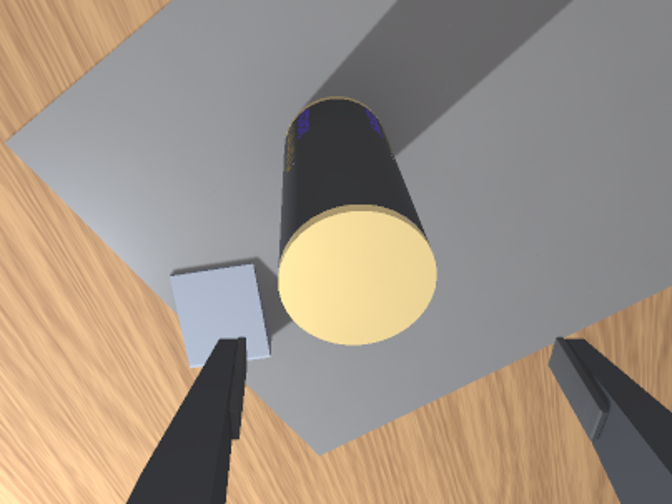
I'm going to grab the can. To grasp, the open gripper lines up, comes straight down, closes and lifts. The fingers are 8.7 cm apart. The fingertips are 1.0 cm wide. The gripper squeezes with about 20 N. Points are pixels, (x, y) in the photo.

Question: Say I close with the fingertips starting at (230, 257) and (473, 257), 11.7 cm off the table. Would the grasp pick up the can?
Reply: Yes
